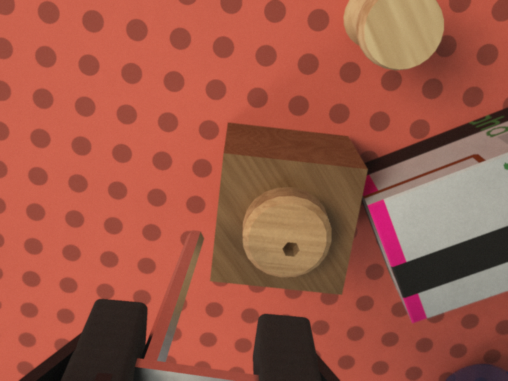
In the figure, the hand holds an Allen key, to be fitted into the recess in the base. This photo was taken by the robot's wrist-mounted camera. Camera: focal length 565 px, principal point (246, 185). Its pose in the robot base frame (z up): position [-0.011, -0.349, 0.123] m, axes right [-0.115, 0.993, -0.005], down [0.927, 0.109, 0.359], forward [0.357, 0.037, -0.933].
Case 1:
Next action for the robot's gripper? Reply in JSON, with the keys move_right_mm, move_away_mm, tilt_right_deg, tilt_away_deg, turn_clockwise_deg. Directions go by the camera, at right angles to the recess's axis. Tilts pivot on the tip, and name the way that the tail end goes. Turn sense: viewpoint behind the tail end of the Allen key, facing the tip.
{"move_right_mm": 24.6, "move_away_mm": 5.7, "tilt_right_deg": 4, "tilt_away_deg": 0, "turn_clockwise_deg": 0}
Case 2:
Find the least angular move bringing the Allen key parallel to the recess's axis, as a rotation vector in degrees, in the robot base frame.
[-4, 0, 0]
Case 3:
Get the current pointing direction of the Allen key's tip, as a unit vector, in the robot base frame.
[0.00, 0.06, -1.00]
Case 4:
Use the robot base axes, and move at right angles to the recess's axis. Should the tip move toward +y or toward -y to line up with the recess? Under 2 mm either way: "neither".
+y
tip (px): (195, 236)
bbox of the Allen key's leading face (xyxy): [187, 229, 204, 244]
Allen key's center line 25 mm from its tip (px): (178, 288)
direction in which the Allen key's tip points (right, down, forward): [0.07, -0.35, 0.93]
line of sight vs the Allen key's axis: 27°
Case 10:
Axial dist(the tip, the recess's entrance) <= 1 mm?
no
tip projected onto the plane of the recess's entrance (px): (197, 228)
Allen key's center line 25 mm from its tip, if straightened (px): (185, 289)
